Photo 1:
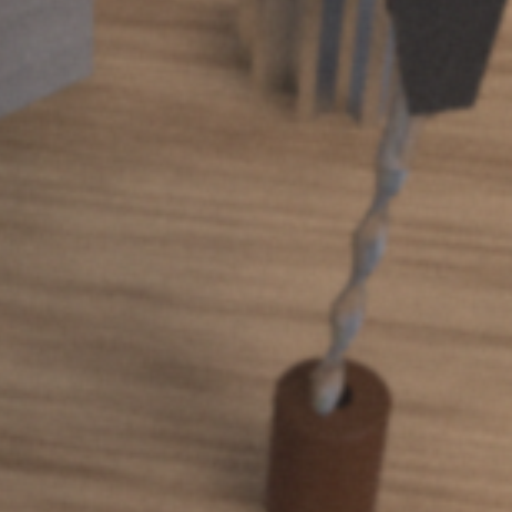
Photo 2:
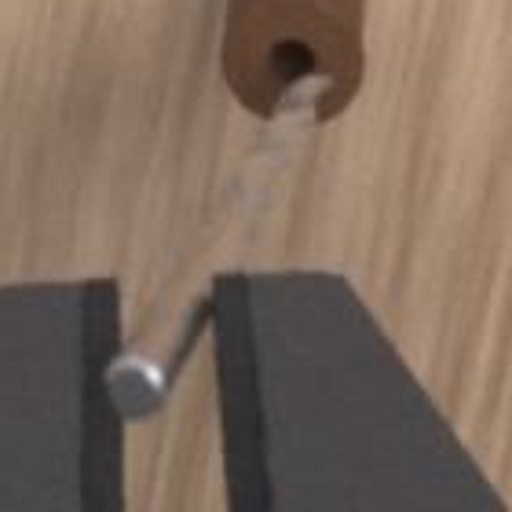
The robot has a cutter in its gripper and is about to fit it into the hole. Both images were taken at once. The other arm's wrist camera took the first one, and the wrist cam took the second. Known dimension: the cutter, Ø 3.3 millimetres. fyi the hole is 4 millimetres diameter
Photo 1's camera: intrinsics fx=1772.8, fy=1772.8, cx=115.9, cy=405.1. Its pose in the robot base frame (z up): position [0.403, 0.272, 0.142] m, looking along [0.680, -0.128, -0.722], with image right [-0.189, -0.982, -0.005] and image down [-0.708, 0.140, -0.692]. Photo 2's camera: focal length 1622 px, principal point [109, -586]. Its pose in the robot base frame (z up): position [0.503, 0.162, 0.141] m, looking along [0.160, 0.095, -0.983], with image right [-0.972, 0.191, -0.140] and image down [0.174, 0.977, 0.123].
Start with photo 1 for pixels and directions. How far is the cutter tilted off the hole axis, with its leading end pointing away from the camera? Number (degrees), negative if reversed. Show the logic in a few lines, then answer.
If it were straight, the cutter would be seen about 44° from end-on
It's seen about 56° from end-on
Its tail end leans 56 - 44 = 12° away from the camera, so its leading end points toward the camera
Final answer: -12
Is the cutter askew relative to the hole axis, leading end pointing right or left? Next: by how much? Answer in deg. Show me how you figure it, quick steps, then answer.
Leading end at [319, 404]
30 mm back along its center line: [402, 132]
If it were straight, that would be at [346, 161]
The difference has a component of 52.7 px right
At about 11.63 px/mm, that's 52.7 / 11.63 = 4.5 mm
Its tail end leans asin(4.5 / 30) = 9° that way, so its leading end points left
Final answer: Left, 9°
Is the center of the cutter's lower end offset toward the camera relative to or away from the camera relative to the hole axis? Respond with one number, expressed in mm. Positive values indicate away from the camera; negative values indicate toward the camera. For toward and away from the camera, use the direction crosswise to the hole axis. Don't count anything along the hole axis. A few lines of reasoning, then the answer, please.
Photo 1: leading end at [319, 404], hole at [333, 394]
Photo 2: leading end at [313, 84], hole at [291, 62]
Let g be the gap along the axis, d the offset away from photo 1's camera, and s the offset to the right in photo 1
s ≈ -1.2 mm
In photo 1 it looks -1.1 mm out along the axis: 0.7 g + 0.71 d = -1.1
In photo 2 it looks 1.8 mm across the axis (right is positive): -0.99 d + 0.12 s = 1.8
Solving: g = 0.4 mm, d = -2.0 mm
Final answer: -2.0
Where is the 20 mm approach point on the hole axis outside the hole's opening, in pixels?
[351, 240]
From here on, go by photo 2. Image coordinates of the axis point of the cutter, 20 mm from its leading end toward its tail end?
[257, 179]
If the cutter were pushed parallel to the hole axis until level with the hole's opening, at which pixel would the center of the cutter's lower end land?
[313, 82]
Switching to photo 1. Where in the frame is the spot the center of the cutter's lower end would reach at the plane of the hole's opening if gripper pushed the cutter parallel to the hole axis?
[318, 407]
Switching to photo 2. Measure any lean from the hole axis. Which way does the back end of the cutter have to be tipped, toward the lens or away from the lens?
Away from the lens
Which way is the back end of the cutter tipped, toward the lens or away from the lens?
Toward the lens
